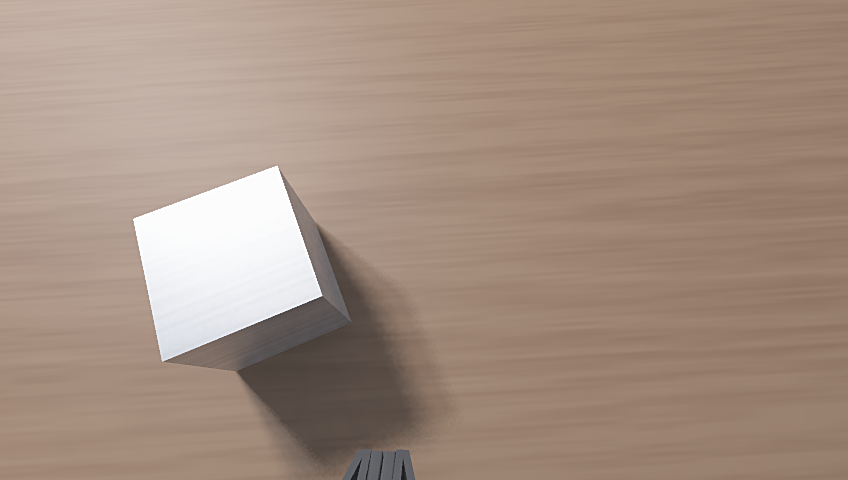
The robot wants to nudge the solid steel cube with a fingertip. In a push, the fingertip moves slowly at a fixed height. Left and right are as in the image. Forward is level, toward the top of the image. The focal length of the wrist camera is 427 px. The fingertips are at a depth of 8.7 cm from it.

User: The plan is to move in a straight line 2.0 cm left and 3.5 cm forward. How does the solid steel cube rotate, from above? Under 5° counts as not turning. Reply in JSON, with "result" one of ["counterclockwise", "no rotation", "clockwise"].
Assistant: {"result": "counterclockwise"}

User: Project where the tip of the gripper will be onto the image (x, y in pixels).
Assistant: (302, 296)
